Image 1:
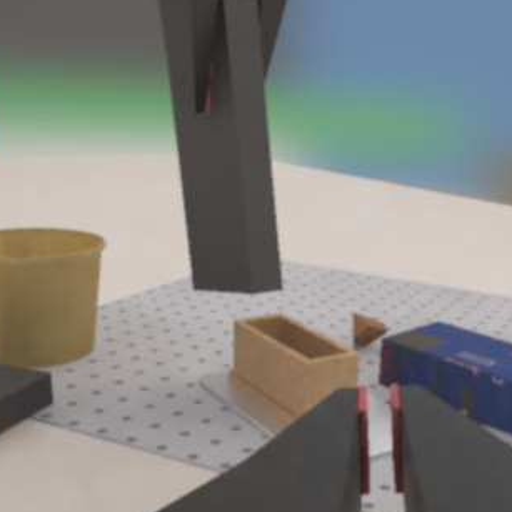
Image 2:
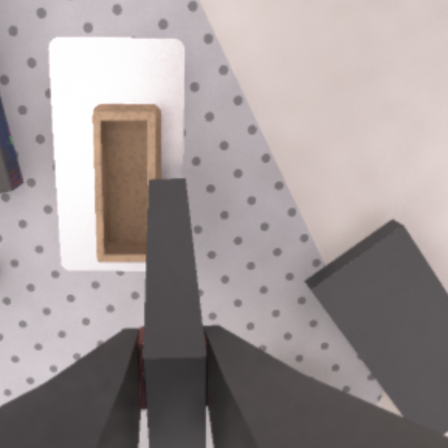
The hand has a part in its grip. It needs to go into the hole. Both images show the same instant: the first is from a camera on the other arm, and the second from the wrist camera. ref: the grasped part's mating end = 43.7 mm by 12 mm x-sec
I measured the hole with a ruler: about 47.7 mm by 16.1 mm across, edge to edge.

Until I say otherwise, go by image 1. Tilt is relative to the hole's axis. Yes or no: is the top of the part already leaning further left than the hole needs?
yes
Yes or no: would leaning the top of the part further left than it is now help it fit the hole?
no
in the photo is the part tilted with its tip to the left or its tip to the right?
right
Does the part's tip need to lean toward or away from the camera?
It needs to lean away from the camera.
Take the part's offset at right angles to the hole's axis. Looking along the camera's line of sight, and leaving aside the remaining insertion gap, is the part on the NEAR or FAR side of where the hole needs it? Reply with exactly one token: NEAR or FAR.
FAR
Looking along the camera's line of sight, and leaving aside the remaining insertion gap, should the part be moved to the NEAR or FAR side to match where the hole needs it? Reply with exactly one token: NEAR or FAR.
NEAR
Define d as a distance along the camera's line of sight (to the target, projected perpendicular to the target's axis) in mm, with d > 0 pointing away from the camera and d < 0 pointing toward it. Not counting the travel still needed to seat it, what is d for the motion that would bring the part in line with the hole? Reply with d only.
-4.5
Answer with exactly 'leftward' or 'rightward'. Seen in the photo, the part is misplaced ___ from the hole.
leftward
